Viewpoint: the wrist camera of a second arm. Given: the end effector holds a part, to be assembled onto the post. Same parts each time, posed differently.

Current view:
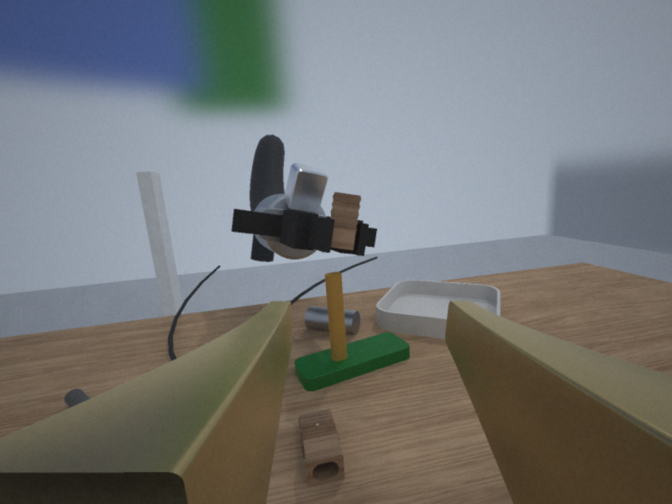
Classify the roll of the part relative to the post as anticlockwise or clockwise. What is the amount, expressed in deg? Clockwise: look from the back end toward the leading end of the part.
clockwise, 21°

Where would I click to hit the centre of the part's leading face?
(339, 247)

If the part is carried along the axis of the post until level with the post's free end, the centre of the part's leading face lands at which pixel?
(341, 274)

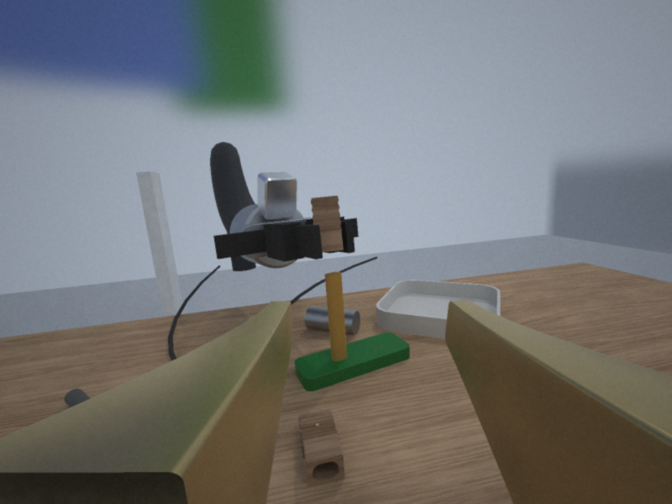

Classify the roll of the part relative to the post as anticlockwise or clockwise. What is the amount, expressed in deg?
clockwise, 19°

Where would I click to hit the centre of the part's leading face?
(329, 250)

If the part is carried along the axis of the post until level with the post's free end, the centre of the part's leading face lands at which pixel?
(331, 274)

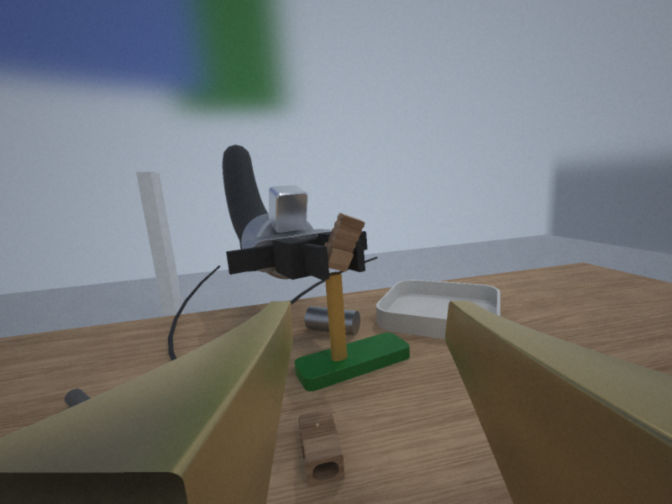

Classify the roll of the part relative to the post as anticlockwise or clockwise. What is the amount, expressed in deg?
anticlockwise, 4°

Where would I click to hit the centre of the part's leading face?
(332, 265)

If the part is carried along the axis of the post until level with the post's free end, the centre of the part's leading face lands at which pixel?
(333, 273)

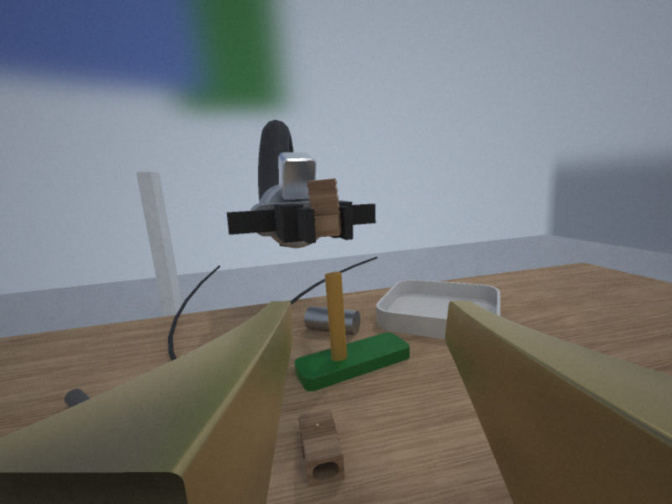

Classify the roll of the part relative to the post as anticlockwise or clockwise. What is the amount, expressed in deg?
clockwise, 33°

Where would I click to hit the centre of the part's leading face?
(328, 234)

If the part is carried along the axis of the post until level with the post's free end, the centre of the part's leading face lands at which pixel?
(331, 274)

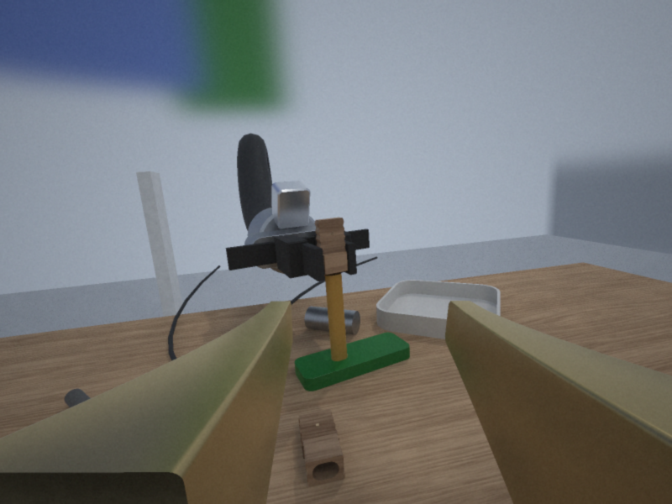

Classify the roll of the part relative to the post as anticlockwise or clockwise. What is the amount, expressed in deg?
0°

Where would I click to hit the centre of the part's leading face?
(332, 270)

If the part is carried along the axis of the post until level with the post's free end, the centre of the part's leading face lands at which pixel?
(333, 273)

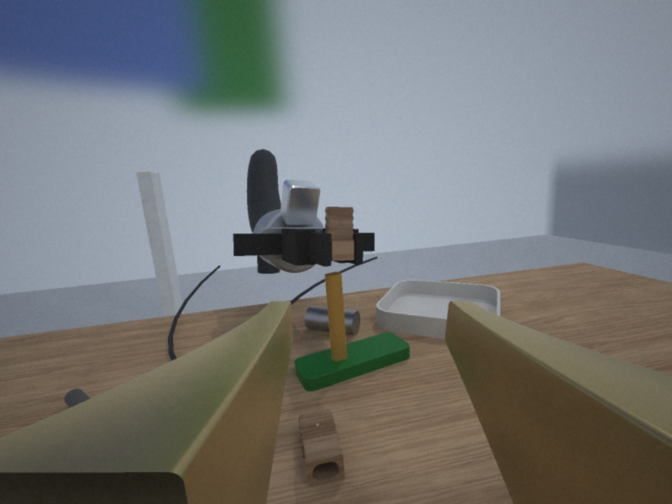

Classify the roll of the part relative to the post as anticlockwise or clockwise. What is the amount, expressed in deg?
0°

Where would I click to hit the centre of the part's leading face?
(339, 259)

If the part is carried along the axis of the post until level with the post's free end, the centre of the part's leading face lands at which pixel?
(340, 272)

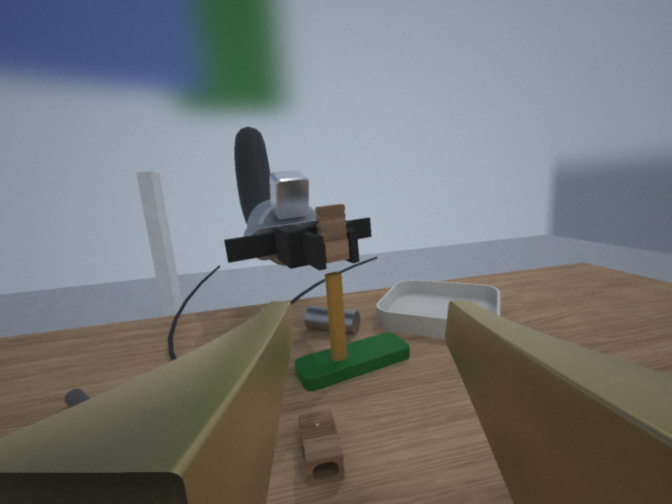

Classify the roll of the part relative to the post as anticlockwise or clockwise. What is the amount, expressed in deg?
0°

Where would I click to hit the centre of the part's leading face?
(334, 259)

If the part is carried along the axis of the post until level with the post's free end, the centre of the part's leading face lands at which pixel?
(335, 275)

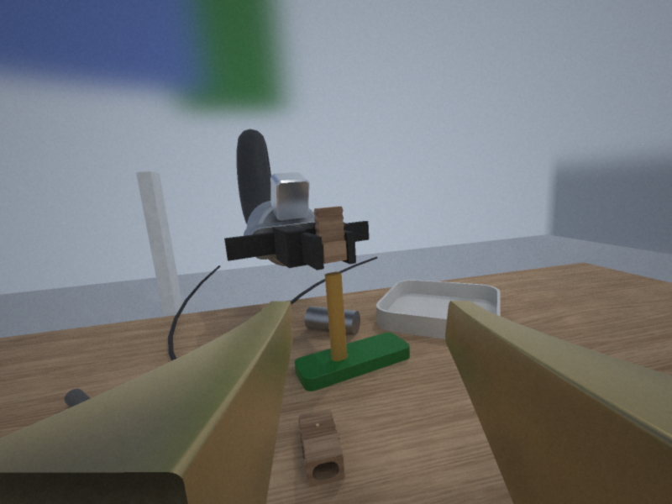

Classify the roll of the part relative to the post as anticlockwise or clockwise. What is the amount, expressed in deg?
0°

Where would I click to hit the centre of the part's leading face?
(332, 260)

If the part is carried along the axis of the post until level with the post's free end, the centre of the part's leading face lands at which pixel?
(333, 273)
